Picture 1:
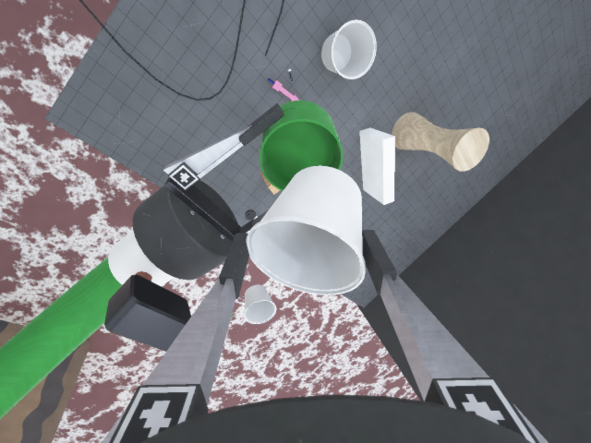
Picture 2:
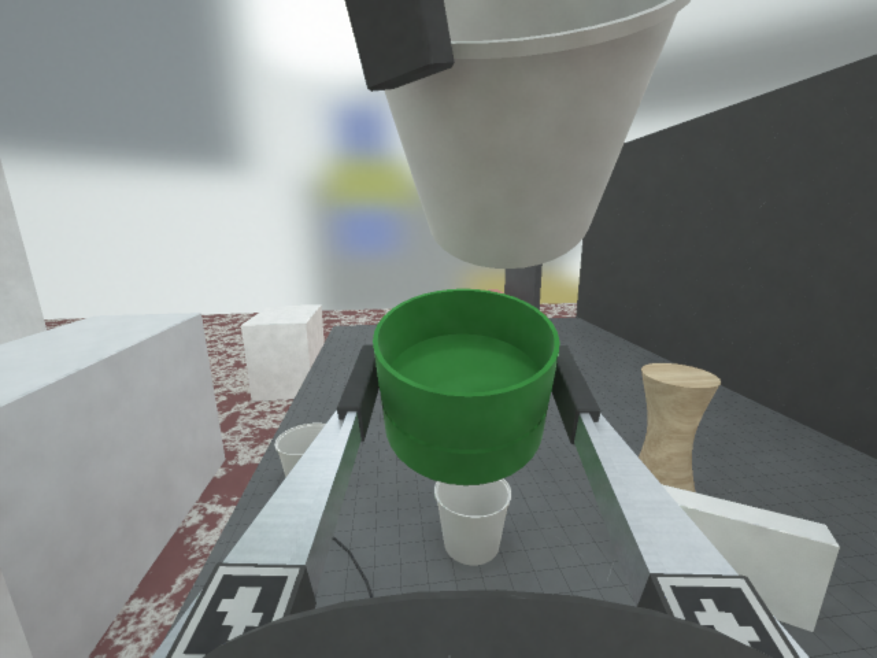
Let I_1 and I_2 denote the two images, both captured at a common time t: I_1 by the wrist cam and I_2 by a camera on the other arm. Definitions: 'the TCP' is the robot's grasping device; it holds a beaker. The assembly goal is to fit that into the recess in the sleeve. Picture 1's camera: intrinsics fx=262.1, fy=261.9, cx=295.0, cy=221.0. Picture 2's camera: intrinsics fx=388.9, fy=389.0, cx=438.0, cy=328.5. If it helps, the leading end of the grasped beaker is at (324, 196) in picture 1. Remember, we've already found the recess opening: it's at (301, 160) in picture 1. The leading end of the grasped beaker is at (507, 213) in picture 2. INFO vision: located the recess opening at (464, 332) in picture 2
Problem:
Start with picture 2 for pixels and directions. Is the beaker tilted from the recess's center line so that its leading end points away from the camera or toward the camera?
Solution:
away
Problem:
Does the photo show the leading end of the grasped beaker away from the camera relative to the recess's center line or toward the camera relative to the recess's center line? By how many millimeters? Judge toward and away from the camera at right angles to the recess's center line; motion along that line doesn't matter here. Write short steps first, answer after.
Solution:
Picture 2: leading end at (507, 213), recess at (464, 332)
Picture 1: leading end at (324, 196), recess at (301, 160)
Let g be the gap along the axis, d the offset away from picture 2's camera, and s the offset to the right in picture 2
s ≈ 11.4 mm
In picture 2 it looks 35.8 mm out along the axis: 0.82 g + 0.57 d - 0.03 s = 35.8
In picture 1 it looks 12.8 mm across the axis (right is positive): 0.92 d + 0.4 s = 12.8
Solving: g = 37.8 mm, d = 9.0 mm
So: 9.0 mm away
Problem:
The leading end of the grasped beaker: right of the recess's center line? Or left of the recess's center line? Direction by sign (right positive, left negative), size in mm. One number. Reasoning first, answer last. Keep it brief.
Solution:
Leading end at (507, 213), recess at (464, 332)
Gap along the axis ≈ 37.7 mm
Pushed straight in, it lands at (498, 319)
Its miss has a component of 33.2 px right
Scale that way ≈ 2.92 px/mm
Offset = 33.2 / 2.92 = 11.4 mm
So: 11.4
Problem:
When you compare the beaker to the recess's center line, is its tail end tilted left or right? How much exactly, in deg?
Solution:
3° left
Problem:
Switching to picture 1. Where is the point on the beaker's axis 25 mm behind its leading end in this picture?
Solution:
(315, 224)
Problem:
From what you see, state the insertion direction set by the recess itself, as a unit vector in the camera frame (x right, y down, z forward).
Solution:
[-0.03, -0.66, 0.75]
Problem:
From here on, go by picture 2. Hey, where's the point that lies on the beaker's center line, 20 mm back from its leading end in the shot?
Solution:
(509, 147)
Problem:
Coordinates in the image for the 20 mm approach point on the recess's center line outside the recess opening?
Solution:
(466, 278)
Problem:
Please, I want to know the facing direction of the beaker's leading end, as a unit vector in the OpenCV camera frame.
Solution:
[0.11, 0.60, 0.79]
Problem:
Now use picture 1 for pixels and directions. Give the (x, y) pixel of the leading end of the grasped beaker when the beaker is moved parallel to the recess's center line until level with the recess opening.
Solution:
(318, 167)
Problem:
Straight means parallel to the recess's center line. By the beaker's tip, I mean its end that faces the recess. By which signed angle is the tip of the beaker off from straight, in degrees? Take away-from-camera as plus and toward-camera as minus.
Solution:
-4°
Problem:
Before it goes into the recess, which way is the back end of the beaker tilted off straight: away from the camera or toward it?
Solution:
The back end is tilted 4° away from the camera.
